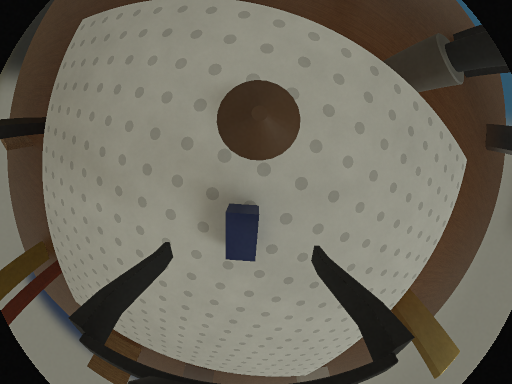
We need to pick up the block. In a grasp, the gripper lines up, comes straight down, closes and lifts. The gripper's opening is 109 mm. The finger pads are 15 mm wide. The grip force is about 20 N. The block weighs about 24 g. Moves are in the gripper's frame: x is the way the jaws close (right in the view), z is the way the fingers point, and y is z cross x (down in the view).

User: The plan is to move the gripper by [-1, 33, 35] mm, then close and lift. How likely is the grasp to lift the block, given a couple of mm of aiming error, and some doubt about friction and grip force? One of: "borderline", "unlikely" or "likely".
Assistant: unlikely
